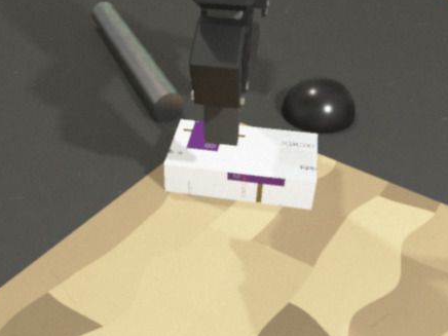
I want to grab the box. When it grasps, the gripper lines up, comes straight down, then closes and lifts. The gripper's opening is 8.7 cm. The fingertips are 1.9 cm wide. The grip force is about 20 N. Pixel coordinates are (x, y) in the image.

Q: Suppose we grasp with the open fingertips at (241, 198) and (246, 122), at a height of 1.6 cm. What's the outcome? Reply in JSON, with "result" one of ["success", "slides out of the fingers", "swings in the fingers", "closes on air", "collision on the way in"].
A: {"result": "success"}
